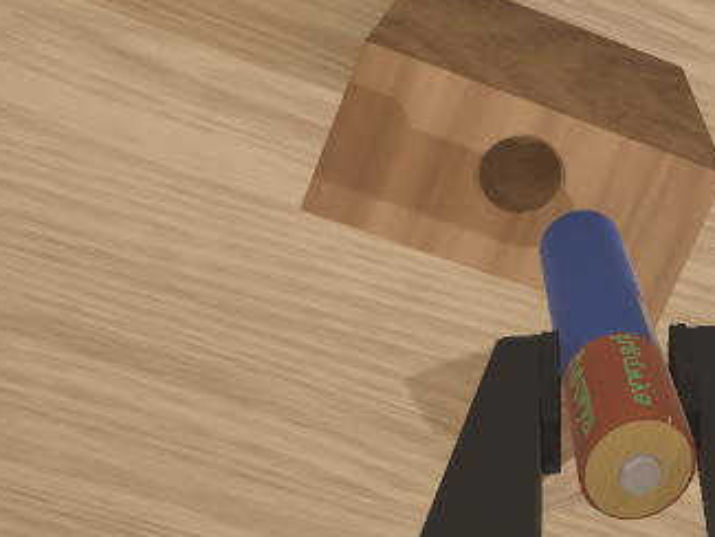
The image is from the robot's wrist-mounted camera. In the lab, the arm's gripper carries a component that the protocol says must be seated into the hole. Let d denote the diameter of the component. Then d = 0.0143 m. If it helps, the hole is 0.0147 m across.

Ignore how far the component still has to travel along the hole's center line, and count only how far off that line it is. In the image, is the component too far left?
No

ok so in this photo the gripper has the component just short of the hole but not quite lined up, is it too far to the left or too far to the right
too far to the right

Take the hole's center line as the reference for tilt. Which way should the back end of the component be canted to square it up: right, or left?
It should be canted left.

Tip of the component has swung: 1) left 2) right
1

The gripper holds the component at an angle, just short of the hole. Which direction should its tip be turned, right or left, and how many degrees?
Right, 7 degrees

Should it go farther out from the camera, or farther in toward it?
Farther in toward the camera, 9.7 mm.

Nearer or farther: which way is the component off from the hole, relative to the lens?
Farther

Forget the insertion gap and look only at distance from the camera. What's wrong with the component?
Too far from the camera.
